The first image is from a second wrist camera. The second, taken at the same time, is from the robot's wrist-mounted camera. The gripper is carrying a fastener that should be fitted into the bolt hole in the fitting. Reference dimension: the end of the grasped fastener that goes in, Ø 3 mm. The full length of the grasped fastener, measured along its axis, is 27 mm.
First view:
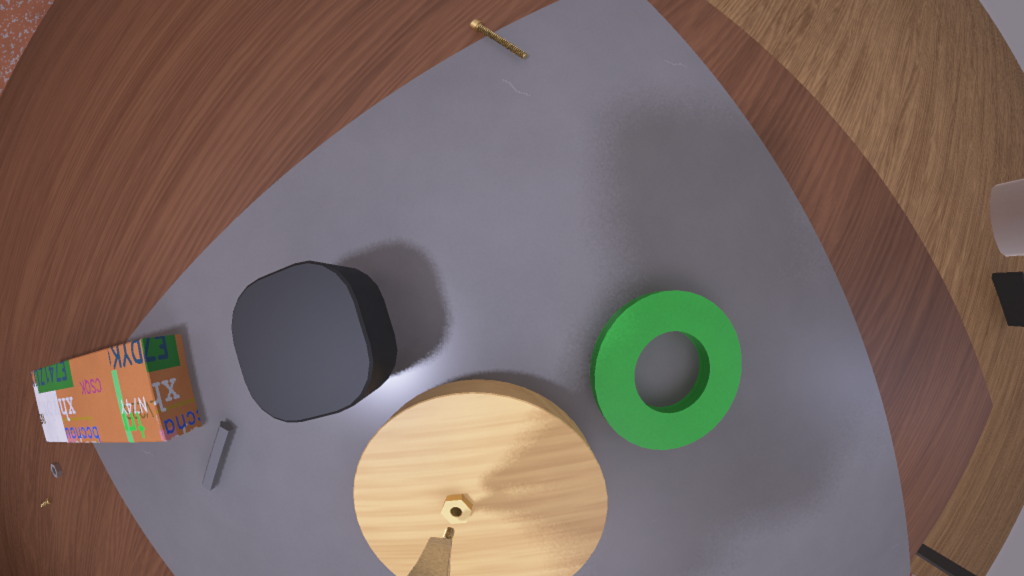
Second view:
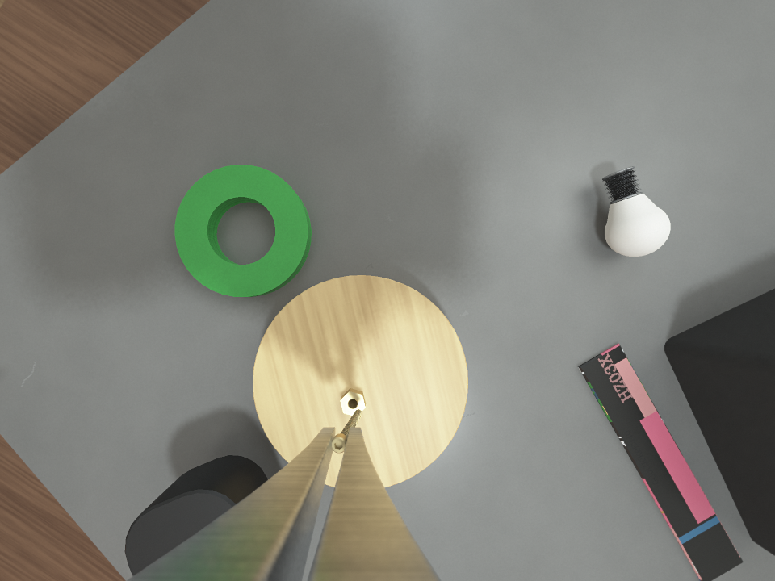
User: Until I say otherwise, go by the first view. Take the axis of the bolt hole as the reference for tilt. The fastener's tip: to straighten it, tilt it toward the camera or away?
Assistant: Toward, by 9°.

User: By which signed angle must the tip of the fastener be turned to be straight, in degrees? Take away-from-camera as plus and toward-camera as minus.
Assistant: -9°

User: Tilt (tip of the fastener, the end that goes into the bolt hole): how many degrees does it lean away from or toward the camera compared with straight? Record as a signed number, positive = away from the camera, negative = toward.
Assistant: 9°

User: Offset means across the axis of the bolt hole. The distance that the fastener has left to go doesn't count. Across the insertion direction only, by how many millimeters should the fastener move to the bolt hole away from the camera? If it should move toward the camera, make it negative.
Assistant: -2.8 mm
